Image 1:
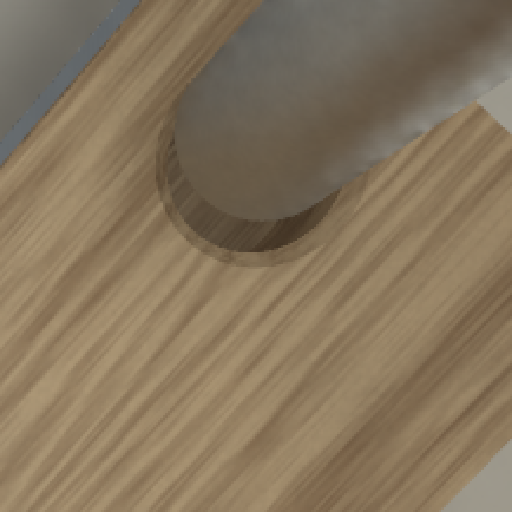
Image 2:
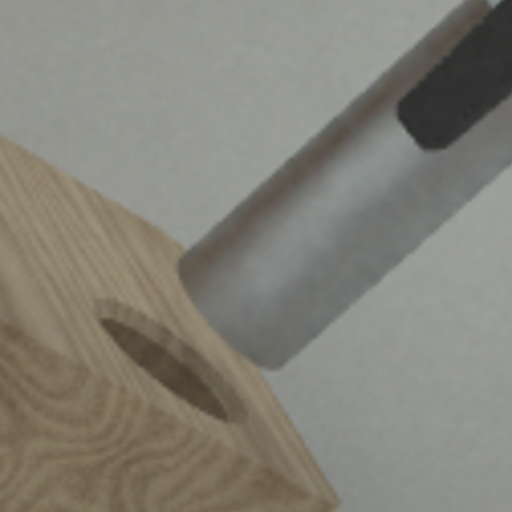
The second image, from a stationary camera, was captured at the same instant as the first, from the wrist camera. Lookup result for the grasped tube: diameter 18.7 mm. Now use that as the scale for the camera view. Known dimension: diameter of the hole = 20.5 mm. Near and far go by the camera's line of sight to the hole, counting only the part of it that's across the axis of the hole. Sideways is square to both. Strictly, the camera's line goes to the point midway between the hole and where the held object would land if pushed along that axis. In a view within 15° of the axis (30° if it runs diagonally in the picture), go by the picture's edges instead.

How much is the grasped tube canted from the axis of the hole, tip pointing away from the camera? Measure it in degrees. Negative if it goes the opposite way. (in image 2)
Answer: 5.1
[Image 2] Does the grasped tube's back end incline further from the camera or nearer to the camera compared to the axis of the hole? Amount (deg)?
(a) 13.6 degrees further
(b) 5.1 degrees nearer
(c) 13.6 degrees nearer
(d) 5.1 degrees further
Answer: b
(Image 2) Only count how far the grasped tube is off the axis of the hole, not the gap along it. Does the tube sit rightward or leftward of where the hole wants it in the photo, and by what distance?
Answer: Rightward, 2.0 mm
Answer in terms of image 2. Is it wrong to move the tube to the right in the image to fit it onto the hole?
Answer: Yes
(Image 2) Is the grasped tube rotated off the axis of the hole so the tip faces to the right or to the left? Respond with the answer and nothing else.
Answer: left
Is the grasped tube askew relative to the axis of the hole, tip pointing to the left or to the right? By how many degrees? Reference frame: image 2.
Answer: 8.4 degrees left
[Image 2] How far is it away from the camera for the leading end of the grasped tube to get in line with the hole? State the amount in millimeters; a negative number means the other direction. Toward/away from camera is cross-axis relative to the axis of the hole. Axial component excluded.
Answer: -3.2
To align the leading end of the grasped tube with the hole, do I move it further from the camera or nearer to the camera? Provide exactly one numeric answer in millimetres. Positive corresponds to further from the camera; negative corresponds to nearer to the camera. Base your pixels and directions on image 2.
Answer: -3.2
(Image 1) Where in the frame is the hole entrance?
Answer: [263, 157]
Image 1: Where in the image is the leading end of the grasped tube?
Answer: [262, 132]
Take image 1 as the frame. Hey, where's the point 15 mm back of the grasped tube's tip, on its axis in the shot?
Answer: [334, 71]
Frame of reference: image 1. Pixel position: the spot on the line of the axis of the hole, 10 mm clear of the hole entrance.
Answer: [301, 139]
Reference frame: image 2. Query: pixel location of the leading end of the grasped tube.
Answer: [230, 313]
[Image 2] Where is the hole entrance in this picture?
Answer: [171, 360]
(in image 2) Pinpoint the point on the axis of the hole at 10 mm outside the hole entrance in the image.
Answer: [220, 300]
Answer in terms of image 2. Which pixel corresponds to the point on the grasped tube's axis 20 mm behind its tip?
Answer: [345, 209]
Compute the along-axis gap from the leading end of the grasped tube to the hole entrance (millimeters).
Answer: 8.8
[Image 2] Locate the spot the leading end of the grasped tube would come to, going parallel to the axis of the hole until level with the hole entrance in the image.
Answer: [187, 365]
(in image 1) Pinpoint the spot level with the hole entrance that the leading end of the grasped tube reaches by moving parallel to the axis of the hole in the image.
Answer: [231, 149]
